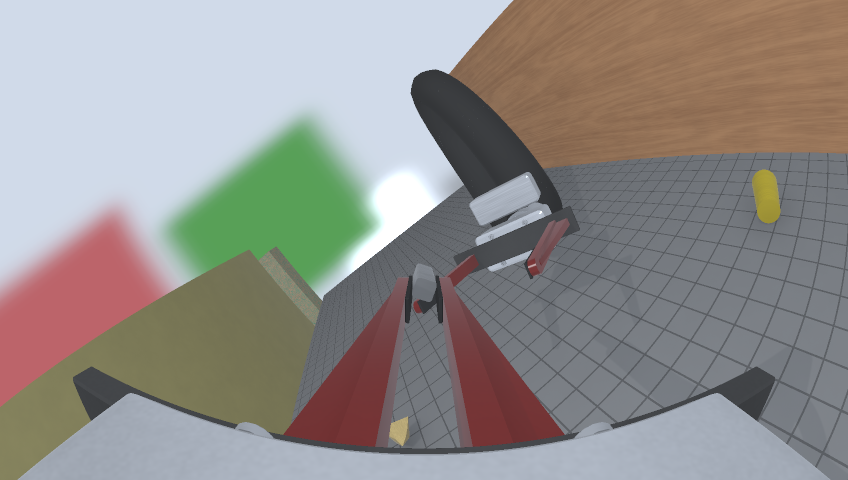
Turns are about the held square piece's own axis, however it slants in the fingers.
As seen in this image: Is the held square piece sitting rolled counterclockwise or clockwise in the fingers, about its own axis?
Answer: Clockwise
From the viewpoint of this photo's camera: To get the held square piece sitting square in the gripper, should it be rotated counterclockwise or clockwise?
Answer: Counterclockwise
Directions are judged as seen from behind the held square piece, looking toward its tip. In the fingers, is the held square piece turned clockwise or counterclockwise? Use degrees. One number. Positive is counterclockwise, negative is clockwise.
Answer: -18.5
